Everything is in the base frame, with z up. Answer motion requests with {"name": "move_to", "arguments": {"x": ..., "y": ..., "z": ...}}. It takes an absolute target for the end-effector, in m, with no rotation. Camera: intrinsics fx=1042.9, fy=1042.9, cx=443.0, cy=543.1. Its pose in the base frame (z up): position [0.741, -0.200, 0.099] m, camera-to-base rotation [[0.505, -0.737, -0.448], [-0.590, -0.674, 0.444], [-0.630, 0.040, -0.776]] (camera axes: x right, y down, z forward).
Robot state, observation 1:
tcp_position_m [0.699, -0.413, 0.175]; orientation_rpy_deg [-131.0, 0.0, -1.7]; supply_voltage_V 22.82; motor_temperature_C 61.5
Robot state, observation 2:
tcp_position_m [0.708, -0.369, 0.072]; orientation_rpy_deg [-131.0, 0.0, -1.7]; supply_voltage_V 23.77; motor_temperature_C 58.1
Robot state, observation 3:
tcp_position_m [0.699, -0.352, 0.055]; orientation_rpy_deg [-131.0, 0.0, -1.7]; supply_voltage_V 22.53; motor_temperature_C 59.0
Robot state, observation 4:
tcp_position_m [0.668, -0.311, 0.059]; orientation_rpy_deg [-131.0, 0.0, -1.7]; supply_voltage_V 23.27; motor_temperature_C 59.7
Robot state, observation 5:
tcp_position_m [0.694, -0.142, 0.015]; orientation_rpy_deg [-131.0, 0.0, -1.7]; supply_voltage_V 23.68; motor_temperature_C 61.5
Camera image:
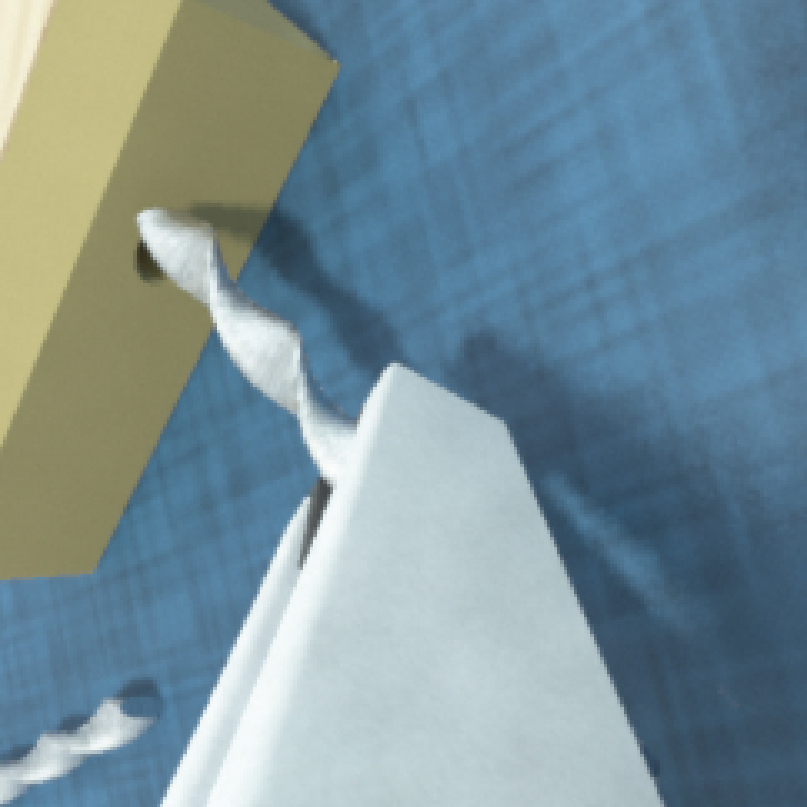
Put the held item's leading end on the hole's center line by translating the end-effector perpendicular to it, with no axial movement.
{"name": "move_to", "arguments": {"x": 0.688, "y": -0.142, "z": 0.009}}

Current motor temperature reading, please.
61.5 C

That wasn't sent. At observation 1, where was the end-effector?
[0.699, -0.413, 0.175]
